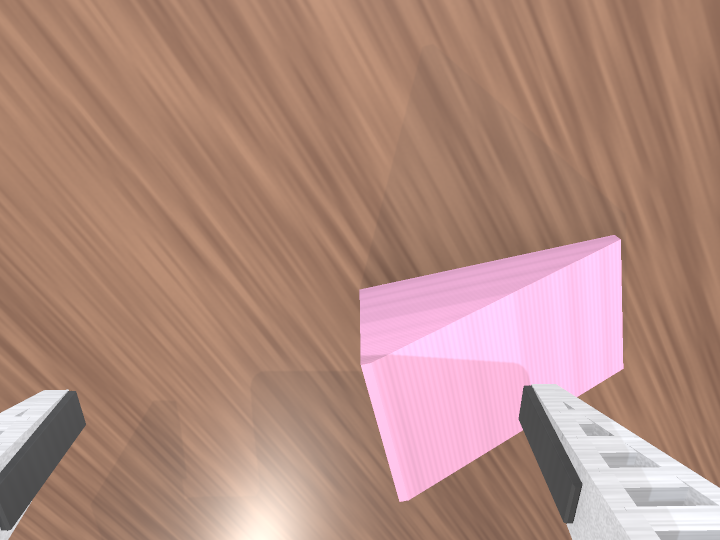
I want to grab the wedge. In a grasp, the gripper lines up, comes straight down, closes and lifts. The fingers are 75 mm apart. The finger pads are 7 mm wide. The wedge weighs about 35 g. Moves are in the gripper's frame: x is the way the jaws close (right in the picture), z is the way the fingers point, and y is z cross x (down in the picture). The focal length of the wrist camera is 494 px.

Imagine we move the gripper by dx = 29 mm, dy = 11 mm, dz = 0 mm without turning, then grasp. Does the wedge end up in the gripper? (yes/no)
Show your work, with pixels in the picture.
Open fingertips: (259, 454) and (676, 449)
Their height above the table: 40 mm
Way in: clear.
Between the pads: nothing. They close 9 mm short of it.
Answer: no

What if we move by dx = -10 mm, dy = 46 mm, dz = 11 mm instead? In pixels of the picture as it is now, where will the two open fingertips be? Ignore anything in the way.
(110, 536) and (436, 532)
